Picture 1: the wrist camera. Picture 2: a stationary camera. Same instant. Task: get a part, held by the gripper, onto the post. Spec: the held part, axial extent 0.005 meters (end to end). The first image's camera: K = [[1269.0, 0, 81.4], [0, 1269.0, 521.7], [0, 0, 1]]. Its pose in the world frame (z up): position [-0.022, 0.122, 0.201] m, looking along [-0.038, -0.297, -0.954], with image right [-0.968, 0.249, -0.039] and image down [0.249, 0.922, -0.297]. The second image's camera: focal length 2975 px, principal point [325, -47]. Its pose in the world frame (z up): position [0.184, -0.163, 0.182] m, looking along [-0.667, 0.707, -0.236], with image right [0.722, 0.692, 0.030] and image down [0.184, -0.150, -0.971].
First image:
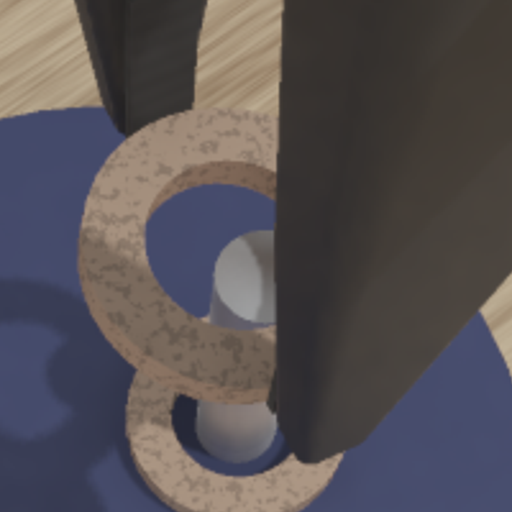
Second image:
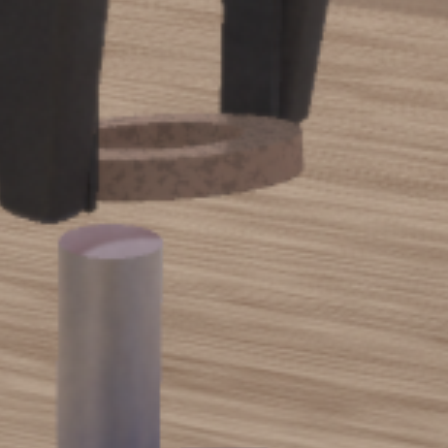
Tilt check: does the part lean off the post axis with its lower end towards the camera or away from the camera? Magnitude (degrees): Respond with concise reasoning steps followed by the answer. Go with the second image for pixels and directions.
Lower end at [159, 175]
10 mm back along its center line: [155, 88]
If it were straight, that would be at [160, 91]
The difference has a component of 3.6 px away from the camera
At about 2.49 px/mm, that's 3.6 / 2.49 = 1.4 mm
Its tail end leans asin(1.4 / 10) = 8° that way, so its lower end points towards the camera
So: towards, 8 degrees

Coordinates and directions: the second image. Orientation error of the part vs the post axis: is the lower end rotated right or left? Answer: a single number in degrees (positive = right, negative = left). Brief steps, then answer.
Lower end at [159, 175]
10 mm back along its center line: [155, 88]
If it were straight, that would be at [160, 91]
The difference has a component of 5.2 px left
At about 8.87 px/mm, that's 5.2 / 8.87 = 0.6 mm
Its tail end leans asin(0.6 / 10) = 3° that way, so its lower end points right
So: +3

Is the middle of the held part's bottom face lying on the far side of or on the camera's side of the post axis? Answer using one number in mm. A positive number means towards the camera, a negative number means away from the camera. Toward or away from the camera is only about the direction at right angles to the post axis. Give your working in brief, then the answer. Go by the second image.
The second image: lower end at [159, 175], post at [111, 241]
The first image: lower end at [227, 264], post at [266, 276]
Let g be the gap along the axis, d the offset away from the second image's camera, and s the offset to the right in the second image
s ≈ 5.4 mm
In the second image it looks 7.4 mm out along the axis: 0.94 g + 0.33 d = 7.4
In the first image it looks -4.4 mm across the axis (right is positive): 0.96 d - 0.27 s = -4.4
Solving: g = 8.9 mm, d = -3.1 mm
So: +3.1

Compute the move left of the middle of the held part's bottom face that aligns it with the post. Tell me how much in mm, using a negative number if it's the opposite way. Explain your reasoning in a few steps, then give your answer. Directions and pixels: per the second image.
Lower end at [159, 175], post at [111, 241]
Gap along the axis ≈ 8.9 mm
Pushed straight on, it lands at [157, 250]
Its miss has a component of 46.9 px right
Scale that way ≈ 8.74 px/mm
Offset = 46.9 / 8.74 = 5.4 mm
So: +5.4
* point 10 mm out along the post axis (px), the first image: [275, 231]
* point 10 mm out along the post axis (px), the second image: [112, 158]
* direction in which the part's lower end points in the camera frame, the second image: [0.04, 0.99, 0.10]
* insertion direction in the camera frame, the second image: [-0.03, 0.97, 0.24]
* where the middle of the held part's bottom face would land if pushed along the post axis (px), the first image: [221, 302]
